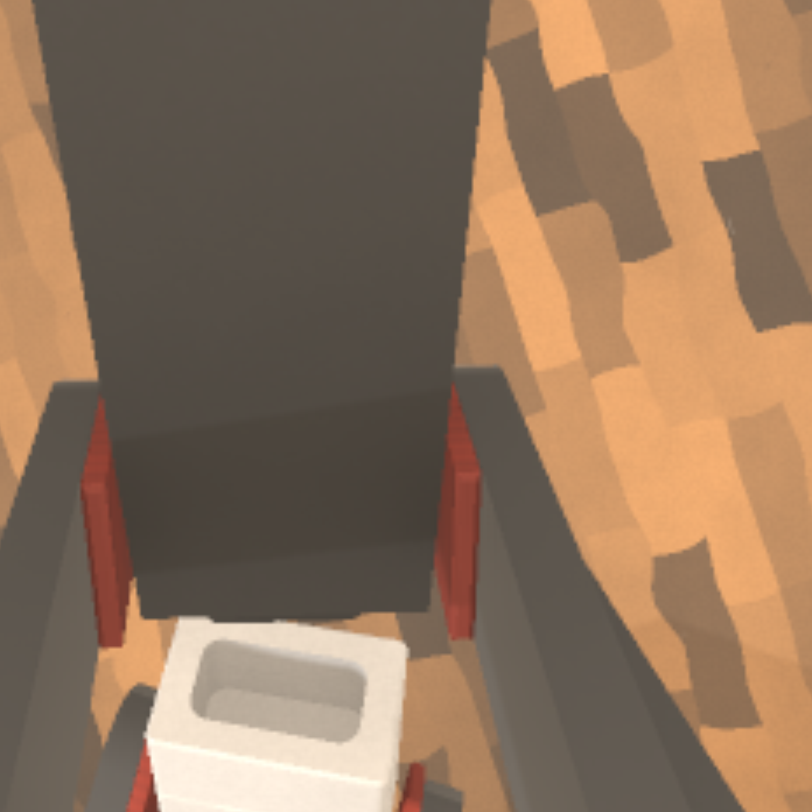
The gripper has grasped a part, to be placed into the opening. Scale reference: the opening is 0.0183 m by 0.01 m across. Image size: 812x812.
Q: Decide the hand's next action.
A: Twist the part 12.6° clockwise, as seen from its tail end. Move the part 0.9 mm to the left and 4.7 mm toward the viewer. Then push it straight in.
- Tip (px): (283, 588)
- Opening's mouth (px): (278, 689)
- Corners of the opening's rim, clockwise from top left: (207, 636), (370, 663), (356, 746), (185, 715)
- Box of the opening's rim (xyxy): [185, 636, 370, 746]
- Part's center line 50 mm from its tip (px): (268, 205)
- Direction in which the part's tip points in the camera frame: [0.06, 0.72, 0.69]
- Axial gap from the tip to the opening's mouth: 11.8 mm
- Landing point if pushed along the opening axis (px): (285, 650)
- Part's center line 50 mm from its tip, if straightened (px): (268, 205)
